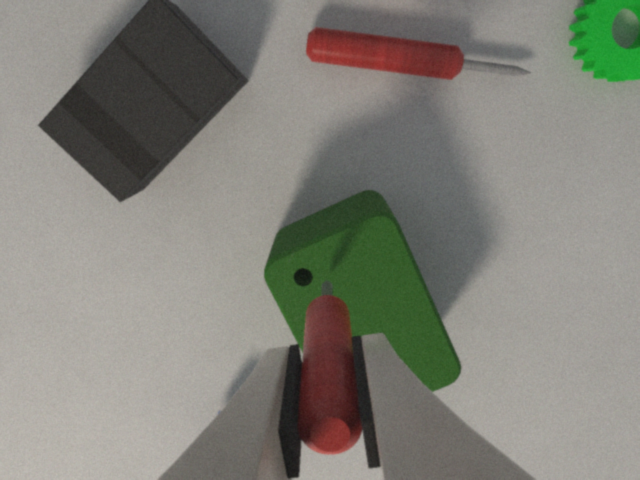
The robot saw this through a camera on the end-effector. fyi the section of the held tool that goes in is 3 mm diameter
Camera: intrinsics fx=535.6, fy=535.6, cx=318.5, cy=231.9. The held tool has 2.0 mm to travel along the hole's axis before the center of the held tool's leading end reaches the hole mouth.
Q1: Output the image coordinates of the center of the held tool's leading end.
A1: (326, 280)
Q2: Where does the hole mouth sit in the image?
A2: (303, 277)
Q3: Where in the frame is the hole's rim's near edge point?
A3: (303, 268)
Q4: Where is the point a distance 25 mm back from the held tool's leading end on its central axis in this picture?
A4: (327, 318)
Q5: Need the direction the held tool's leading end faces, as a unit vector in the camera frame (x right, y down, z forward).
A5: [0.01, -0.25, 0.97]
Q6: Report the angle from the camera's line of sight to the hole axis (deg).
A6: 19.5
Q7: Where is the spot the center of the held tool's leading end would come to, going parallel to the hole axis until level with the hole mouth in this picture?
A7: (326, 278)
